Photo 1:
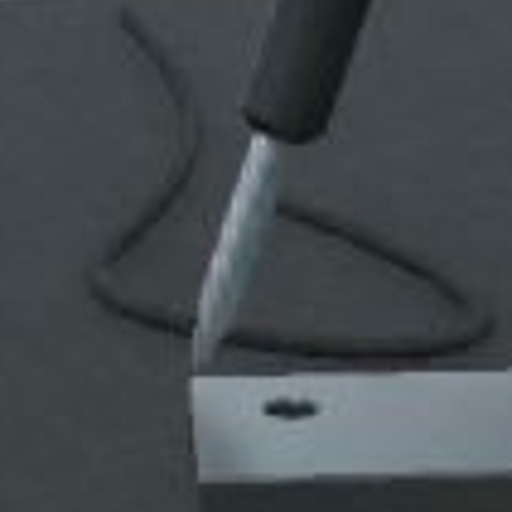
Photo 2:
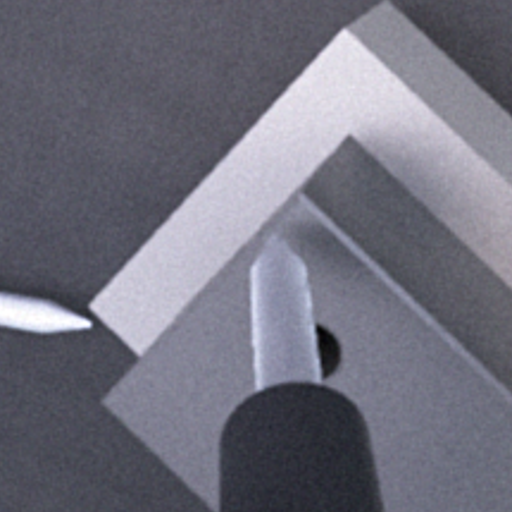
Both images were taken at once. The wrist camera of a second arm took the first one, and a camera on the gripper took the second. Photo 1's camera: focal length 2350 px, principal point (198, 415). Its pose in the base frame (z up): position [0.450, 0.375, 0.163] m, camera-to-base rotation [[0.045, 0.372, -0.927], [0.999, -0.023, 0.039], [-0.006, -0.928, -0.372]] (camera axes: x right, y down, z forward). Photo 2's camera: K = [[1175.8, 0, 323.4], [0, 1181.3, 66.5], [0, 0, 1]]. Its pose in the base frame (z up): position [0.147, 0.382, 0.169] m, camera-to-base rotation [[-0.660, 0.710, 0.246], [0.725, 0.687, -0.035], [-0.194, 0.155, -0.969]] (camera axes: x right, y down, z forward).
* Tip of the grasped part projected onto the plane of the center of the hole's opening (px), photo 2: (281, 229)
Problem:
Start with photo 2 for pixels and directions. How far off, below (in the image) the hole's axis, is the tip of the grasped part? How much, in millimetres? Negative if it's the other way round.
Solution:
-12.4
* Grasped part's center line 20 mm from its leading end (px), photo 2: (286, 355)
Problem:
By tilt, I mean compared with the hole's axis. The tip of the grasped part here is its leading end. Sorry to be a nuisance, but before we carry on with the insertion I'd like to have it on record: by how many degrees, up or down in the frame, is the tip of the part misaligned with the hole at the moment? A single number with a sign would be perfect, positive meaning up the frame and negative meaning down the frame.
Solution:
+10°
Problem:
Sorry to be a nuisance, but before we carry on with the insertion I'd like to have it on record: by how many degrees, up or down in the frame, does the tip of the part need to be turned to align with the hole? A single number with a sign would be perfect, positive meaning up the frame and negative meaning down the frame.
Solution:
-10°
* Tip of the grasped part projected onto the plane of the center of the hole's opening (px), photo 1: (198, 387)
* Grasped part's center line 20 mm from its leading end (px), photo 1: (251, 211)
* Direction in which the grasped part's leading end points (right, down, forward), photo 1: [-0.31, 0.91, 0.29]
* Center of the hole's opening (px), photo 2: (310, 354)
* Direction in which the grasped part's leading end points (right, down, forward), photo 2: [-0.08, -0.32, 0.94]
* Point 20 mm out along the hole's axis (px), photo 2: (259, 450)
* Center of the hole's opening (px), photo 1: (291, 408)
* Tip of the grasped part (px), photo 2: (274, 237)
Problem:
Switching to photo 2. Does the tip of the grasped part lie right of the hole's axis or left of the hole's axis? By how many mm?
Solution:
2.9 mm left
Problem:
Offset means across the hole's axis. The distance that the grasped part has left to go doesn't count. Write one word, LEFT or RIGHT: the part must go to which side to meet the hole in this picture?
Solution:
RIGHT
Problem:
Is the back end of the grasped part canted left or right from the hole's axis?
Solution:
Right
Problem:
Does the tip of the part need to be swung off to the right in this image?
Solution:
Yes.
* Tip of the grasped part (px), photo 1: (198, 367)
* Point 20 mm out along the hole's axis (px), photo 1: (292, 244)
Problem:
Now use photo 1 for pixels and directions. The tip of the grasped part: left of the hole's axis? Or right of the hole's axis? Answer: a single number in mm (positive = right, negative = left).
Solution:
-10.9
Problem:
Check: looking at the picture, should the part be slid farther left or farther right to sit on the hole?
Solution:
Farther right
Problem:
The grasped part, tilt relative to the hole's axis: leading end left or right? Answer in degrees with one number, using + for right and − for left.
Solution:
-18
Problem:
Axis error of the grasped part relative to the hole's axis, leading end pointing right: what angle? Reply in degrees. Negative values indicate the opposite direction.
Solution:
-18
